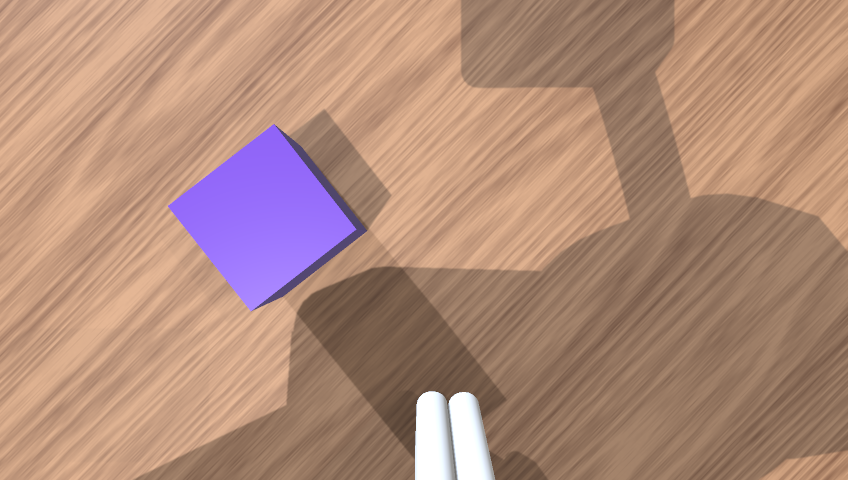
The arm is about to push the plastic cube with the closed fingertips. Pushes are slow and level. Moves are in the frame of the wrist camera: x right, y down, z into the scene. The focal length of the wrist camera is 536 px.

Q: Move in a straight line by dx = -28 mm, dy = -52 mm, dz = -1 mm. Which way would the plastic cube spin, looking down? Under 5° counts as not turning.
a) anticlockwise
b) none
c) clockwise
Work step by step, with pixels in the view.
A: The push goes from (446, 427) to (334, 221).
In the view, it goes mostly up.
The center of mass is at (278, 219). Projected to the push's height, it's at (283, 220).
The push's line passes right of the center of mass.
Pushing up, right of the center of mass, turns it counterclockwise.
Answer: a

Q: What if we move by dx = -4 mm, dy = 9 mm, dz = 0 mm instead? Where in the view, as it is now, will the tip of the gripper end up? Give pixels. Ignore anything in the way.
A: (431, 465)

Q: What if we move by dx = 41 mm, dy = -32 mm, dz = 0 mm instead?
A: (611, 298)
